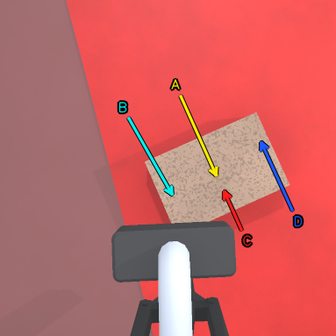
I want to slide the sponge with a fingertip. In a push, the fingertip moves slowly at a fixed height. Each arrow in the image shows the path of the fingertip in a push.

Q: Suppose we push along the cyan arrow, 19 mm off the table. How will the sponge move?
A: It slides, and turns counterclockwise by about 35° (seen from above).
